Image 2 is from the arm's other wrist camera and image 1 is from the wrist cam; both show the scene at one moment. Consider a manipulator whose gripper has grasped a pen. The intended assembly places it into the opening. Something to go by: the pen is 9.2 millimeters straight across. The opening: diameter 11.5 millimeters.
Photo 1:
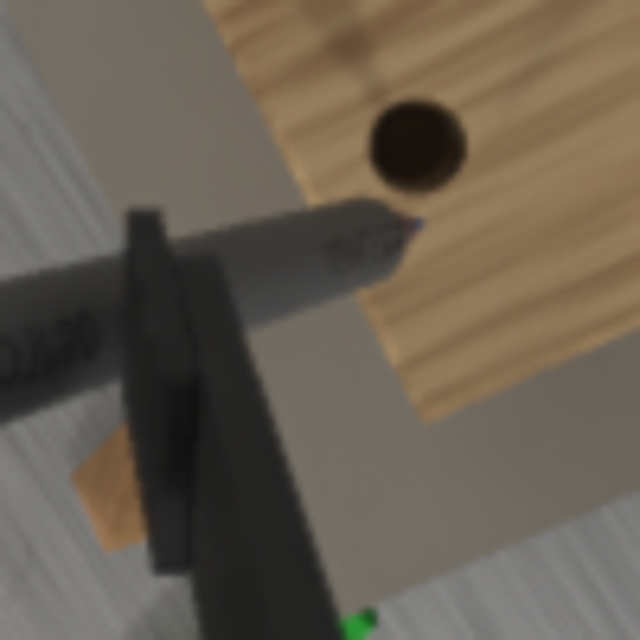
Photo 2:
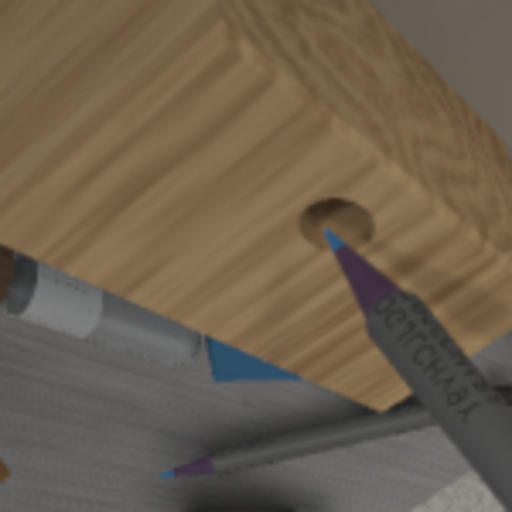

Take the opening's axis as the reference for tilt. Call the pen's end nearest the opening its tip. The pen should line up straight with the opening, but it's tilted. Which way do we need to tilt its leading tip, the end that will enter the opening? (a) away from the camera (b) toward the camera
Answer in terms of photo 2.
b
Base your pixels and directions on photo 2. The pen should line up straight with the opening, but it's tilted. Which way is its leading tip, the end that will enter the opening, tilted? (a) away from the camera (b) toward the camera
a
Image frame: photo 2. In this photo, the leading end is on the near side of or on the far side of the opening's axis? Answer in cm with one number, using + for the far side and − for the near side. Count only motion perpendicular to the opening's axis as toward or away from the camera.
-0.83
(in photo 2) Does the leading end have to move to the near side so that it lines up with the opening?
no
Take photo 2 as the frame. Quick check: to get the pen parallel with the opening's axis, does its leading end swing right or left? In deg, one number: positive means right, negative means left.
+19
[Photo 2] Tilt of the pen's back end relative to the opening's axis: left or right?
right
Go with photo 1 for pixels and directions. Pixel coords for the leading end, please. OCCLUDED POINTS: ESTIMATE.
(421, 223)
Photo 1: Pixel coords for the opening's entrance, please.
(417, 146)
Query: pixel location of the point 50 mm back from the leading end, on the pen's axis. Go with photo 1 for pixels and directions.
(239, 278)
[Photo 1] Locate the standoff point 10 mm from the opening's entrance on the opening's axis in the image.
(419, 148)
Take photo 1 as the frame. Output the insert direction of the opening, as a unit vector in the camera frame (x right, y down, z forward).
[0.23, -0.08, 0.97]
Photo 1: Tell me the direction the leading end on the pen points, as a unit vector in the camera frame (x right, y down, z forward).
[0.54, -0.11, 0.84]
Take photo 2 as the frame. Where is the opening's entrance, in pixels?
(337, 226)
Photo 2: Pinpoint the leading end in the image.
(326, 231)
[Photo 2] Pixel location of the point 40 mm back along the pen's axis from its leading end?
(478, 421)
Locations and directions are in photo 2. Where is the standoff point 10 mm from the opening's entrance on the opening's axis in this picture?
(351, 277)
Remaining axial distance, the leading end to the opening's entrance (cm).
0.86 cm
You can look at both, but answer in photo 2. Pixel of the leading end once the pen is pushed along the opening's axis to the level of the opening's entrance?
(314, 186)
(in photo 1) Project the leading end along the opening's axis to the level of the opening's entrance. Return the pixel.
(418, 218)
